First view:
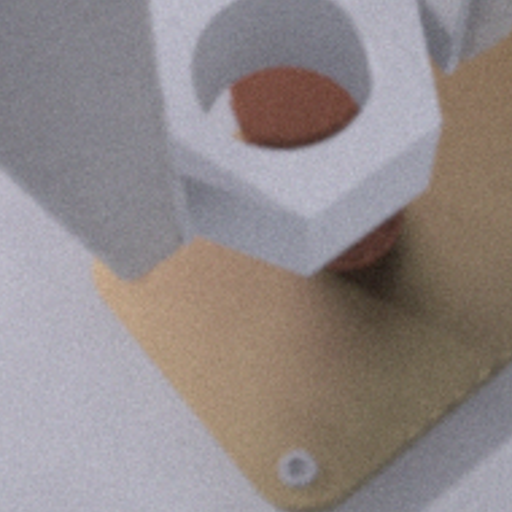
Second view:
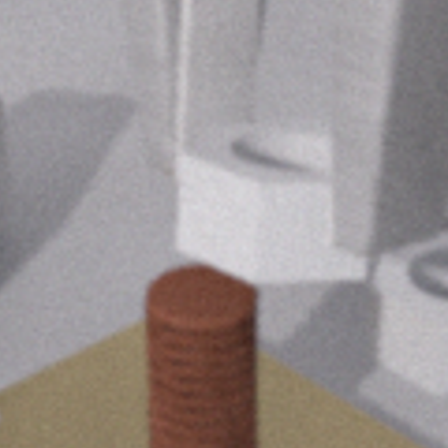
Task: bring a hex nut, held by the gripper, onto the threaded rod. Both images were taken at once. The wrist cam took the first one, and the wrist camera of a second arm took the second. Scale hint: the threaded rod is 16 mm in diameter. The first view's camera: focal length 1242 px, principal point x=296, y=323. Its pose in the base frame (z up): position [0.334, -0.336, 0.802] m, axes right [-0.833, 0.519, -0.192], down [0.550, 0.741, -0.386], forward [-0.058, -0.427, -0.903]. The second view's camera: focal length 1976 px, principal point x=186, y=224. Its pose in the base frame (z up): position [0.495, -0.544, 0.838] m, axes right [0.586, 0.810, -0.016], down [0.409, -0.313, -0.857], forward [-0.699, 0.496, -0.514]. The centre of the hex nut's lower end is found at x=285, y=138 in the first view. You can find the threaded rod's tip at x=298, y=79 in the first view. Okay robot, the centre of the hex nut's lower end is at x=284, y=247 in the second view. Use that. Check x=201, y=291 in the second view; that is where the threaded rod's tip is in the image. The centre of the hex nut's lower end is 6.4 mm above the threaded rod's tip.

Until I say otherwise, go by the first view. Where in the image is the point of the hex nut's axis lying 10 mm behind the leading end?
x=283, y=88
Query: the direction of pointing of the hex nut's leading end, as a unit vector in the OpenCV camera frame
[0.01, 0.32, 0.95]
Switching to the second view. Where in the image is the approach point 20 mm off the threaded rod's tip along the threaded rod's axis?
x=199, y=162
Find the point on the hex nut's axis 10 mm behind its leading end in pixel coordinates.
x=289, y=176
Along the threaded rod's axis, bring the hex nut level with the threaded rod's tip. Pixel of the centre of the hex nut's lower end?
x=284, y=287
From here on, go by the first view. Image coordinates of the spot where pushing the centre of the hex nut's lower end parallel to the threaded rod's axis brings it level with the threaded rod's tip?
x=297, y=171
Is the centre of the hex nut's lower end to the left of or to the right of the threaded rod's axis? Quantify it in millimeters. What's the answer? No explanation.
left, 3.3 mm
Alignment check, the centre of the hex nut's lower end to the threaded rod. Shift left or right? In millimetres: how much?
right, 3.3 mm
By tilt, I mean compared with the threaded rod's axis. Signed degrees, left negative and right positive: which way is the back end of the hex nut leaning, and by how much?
+9°
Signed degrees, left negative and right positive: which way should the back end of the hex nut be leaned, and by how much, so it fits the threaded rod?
-9°
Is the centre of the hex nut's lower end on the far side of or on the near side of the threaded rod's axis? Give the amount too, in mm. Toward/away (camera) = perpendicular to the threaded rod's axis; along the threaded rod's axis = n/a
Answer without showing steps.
near side, 10.8 mm
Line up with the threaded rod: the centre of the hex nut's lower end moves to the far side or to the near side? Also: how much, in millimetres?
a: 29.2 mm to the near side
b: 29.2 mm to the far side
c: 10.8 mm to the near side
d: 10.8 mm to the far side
d
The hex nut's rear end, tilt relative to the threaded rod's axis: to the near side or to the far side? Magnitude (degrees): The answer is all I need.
near side, 7°
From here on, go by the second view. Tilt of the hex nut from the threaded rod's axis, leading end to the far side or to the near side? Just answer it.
near side
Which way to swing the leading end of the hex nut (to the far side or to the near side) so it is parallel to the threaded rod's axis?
far side
